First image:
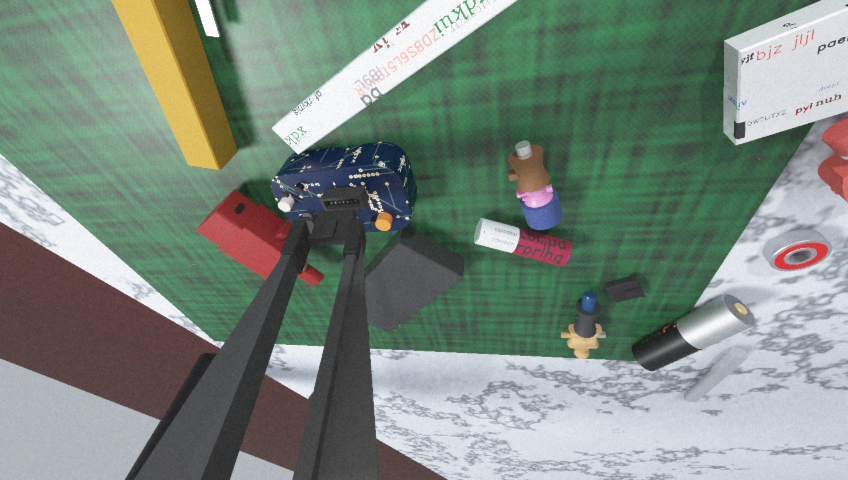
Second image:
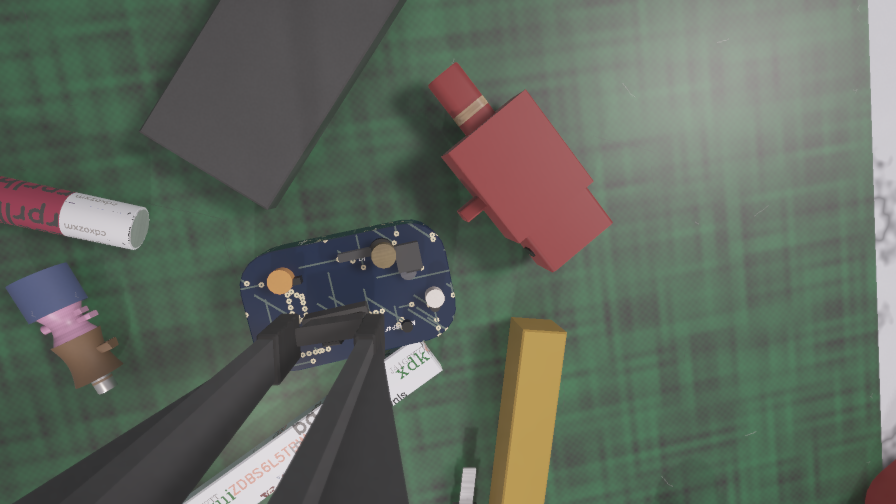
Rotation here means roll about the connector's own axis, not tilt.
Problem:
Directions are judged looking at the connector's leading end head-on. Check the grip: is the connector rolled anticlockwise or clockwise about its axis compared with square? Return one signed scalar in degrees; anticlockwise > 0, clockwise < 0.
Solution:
-8
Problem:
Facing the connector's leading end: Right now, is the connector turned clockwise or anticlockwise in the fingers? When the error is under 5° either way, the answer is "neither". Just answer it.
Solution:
clockwise
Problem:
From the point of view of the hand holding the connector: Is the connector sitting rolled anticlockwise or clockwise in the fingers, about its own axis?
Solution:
anticlockwise
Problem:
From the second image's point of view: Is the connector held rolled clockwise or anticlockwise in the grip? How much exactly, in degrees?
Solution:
anticlockwise, 8°
